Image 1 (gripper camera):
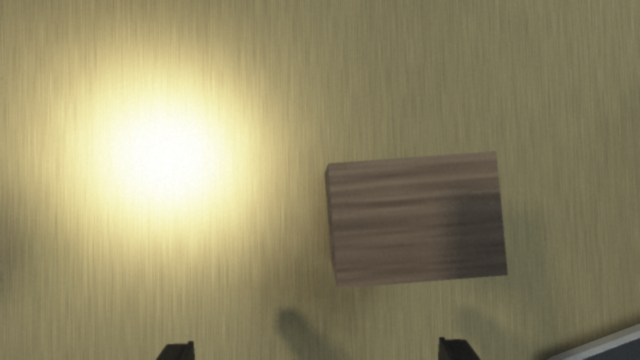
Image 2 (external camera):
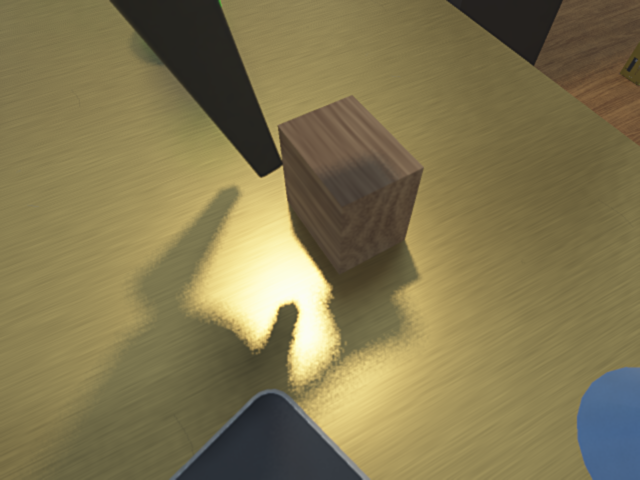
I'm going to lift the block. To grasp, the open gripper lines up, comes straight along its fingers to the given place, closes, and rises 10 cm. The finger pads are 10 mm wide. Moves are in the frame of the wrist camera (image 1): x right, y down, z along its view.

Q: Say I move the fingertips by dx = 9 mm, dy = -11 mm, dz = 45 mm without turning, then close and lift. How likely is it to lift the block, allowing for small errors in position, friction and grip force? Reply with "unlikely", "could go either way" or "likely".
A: unlikely

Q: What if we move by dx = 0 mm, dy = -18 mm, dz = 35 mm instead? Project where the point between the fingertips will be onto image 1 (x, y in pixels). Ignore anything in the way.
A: [317, 266]

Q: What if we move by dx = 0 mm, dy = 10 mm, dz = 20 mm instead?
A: [317, 359]

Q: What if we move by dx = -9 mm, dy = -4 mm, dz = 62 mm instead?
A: [296, 284]
